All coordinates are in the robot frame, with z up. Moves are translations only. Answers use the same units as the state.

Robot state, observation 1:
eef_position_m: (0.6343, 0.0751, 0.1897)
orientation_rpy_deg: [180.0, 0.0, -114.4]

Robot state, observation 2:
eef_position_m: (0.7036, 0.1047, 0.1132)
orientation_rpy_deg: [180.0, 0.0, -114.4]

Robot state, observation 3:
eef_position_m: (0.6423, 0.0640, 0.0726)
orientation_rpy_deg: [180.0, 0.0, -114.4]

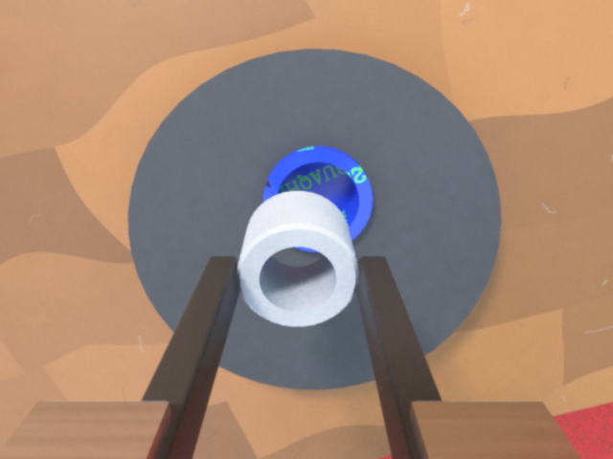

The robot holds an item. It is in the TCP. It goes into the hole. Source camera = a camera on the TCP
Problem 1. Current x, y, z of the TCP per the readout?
(0.6423, 0.0640, 0.0726)
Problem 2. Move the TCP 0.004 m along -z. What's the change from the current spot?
(0.0000, 0.0000, -0.0040)
